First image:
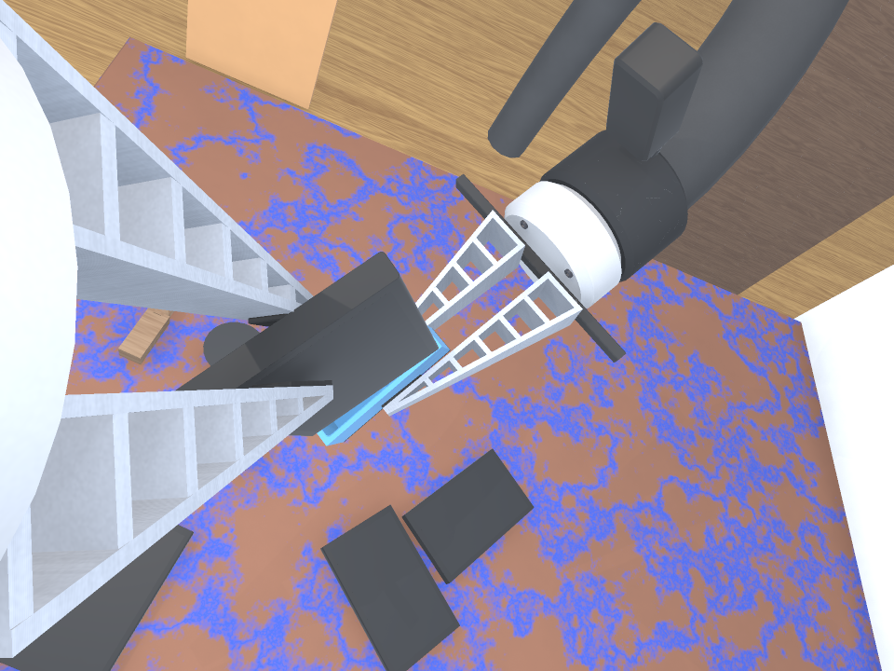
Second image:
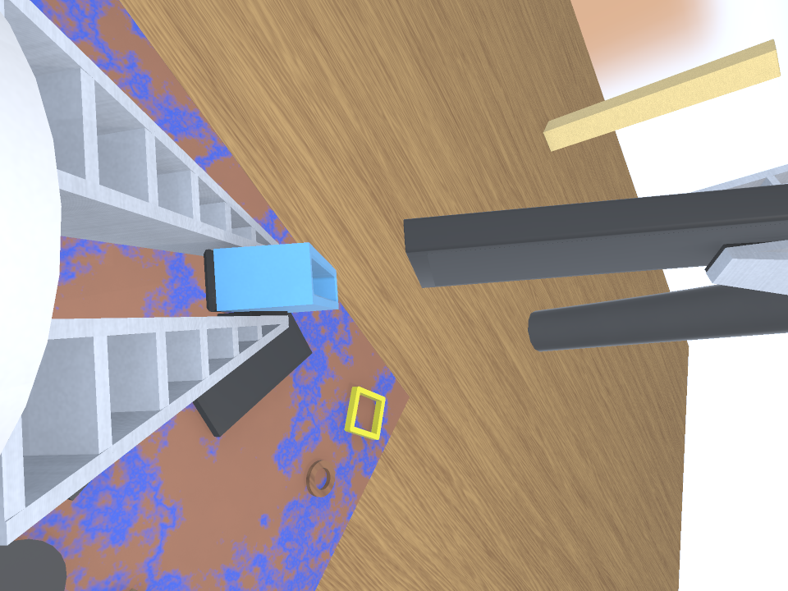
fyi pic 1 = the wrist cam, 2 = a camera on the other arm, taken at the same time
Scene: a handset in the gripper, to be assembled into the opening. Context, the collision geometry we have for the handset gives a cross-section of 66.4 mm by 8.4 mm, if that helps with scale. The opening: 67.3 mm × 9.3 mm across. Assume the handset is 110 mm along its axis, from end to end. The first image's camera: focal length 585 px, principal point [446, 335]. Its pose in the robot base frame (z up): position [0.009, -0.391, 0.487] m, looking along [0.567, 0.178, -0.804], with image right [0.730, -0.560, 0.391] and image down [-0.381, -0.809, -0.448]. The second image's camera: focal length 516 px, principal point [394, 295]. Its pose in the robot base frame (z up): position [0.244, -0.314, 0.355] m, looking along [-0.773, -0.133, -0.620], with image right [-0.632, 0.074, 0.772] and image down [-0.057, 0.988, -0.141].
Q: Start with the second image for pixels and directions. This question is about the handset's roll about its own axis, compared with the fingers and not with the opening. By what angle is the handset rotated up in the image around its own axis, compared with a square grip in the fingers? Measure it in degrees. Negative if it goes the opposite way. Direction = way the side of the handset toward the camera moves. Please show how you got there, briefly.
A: Across its tip, its midline runs from [413, 247] to [415, 274]
Square in the fingers, that would run from [414, 250] to [414, 271]
So it's rolled about 30° down in the image
Final answer: -30
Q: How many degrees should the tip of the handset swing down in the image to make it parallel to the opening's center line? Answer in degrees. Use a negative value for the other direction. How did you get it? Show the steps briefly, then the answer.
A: Tip at [414, 260]
50 mm back along its center line: [583, 246]
If it were straight, that would be at [576, 249]
The difference has a component of 1.9 px up in the image
At about 3.33 px/mm, that's 1.9 / 3.33 = 0.6 mm
Its tail end leans asin(0.6 / 50) = 1° that way, so its tip points down in the image
Final answer: -1
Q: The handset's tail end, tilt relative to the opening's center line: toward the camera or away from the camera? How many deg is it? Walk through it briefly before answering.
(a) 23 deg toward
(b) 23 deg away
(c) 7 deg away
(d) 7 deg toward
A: If it were straight, the handset would be seen about 94° from end-on
It's seen about 87° from end-on
Its tail end leans 94 - 87 = 7° toward the camera, so its tip points away from the camera
Final answer: d
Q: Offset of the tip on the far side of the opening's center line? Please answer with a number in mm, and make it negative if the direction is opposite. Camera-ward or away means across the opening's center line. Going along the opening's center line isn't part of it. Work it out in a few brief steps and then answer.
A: The second image: tip at [414, 260], opening at [327, 283]
The first image: tip at [370, 384], opening at [374, 384]
Let g be the gap along the axis, d the offset away from the second image's camera, and s the offset downward in the second image
s ≈ -5.1 mm
In the second image it looks 26.8 mm out along the axis: 0.99 g + 0.1 d = 26.8
In the first image it looks 0.1 mm across the axis (down is positive): 0.74 d - 0.67 s = 0.1
Solving: g = 27.5 mm, d = -4.5 mm
Final answer: -4.5
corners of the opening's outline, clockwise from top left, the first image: [315, 422], [421, 331], [433, 345], [327, 437]
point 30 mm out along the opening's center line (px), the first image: [353, 383]
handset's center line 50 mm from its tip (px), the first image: [341, 370]
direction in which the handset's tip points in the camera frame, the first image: [0.07, 0.18, 0.98]
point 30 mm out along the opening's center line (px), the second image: [422, 276]
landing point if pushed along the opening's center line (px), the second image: [324, 266]
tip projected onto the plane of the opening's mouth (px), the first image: [387, 385]
